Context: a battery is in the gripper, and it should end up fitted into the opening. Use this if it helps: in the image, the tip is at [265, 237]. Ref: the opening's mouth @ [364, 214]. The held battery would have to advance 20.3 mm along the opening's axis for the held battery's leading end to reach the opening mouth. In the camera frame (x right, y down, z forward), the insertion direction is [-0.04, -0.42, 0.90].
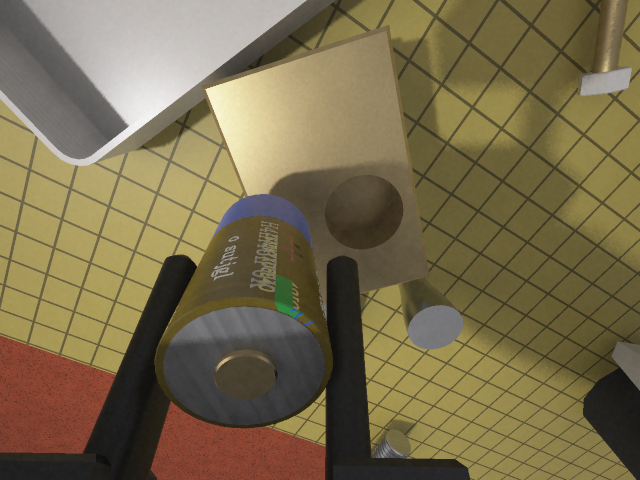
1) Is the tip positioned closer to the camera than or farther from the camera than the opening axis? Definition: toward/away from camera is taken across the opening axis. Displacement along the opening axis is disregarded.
closer
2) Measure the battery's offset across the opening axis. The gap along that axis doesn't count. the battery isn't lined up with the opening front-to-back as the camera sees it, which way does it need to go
back, away from the camera
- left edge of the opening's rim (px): [324, 216]
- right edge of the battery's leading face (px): [309, 232]
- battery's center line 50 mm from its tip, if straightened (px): [222, 373]
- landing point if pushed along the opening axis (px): [272, 213]
